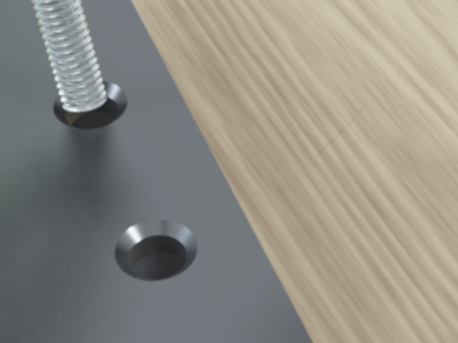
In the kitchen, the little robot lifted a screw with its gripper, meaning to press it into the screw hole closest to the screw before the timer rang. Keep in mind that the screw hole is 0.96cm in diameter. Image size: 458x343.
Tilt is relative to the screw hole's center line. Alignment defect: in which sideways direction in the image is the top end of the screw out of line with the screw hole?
Left

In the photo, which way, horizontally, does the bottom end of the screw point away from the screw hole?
Right

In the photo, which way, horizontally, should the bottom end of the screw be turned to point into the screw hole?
Left

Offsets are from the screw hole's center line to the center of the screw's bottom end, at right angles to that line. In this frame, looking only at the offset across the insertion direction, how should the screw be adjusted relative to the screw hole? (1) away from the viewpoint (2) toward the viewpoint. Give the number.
1

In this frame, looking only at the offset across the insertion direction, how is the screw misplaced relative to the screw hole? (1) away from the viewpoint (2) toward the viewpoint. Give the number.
2

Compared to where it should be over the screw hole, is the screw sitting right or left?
left

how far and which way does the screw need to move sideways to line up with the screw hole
0.8 mm right

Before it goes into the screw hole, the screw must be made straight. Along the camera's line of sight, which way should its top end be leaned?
Toward the camera

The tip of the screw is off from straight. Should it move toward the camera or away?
away
